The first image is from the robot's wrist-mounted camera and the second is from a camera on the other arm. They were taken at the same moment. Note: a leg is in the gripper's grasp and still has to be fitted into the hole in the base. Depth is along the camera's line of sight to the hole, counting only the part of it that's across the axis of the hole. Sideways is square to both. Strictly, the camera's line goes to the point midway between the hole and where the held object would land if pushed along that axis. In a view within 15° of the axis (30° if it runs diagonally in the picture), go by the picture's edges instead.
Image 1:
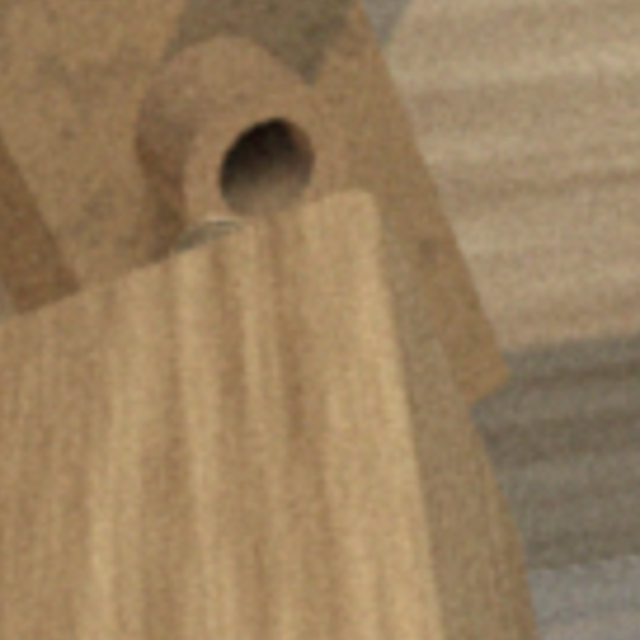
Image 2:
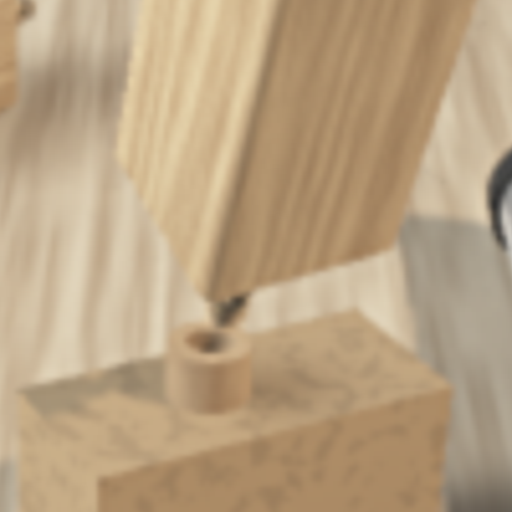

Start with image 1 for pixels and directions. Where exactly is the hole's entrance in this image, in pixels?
[266, 169]
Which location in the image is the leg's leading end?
[217, 254]
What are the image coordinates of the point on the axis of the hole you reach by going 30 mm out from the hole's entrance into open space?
[483, 358]
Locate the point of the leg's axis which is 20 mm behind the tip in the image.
[227, 427]
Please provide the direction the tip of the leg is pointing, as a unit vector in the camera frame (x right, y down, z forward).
[0.03, -0.67, 0.74]
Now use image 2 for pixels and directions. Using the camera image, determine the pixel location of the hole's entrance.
[210, 341]
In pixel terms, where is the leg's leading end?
[224, 313]
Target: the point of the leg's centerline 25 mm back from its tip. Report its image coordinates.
[256, 189]
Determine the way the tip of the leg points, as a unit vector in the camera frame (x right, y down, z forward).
[-0.09, 0.57, 0.82]
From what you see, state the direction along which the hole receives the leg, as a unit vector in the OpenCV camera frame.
[0.00, 0.84, 0.54]
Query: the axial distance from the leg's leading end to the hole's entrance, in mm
8
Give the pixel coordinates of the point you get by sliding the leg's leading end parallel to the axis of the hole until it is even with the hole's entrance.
[222, 367]
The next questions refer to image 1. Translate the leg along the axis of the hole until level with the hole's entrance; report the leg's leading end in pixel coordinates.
[164, 204]
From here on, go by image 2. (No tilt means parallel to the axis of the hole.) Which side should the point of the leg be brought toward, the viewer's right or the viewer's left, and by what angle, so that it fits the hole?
The viewer's right, 7°
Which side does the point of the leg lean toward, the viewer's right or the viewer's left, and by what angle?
The viewer's left, 7°
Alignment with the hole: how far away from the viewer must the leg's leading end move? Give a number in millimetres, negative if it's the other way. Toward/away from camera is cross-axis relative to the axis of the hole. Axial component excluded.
7
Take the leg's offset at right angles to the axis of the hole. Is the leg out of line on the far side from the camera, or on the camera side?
On the camera side, 7 mm.
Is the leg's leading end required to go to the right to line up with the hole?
No
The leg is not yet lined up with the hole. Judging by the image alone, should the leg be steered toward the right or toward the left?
Toward the left
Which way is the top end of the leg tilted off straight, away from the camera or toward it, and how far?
Toward the camera, 22 degrees
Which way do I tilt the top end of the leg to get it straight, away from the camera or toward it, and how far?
Away from the camera, 22 degrees
